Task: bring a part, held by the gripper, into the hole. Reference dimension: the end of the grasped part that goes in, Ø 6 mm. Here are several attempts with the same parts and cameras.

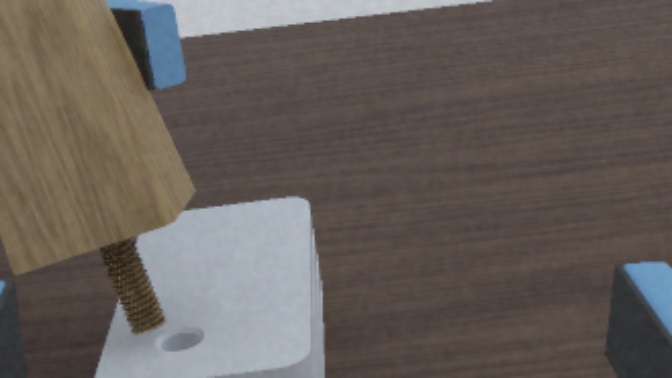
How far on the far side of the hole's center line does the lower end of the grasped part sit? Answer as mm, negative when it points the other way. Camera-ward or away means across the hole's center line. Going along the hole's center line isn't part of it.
2.1

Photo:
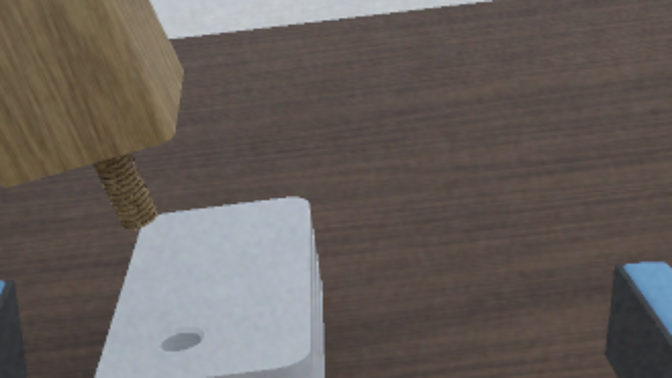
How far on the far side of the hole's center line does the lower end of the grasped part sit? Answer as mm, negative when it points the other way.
3.1

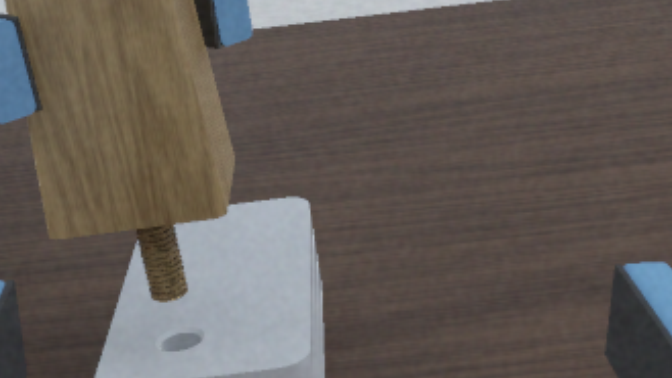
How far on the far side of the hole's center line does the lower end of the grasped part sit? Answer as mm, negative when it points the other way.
0.0

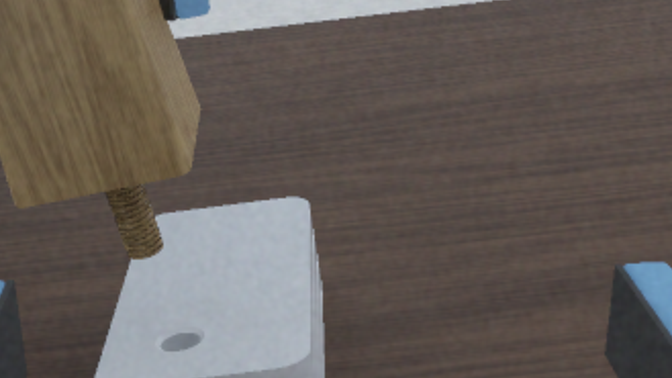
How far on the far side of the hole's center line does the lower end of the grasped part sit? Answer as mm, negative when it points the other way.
3.3
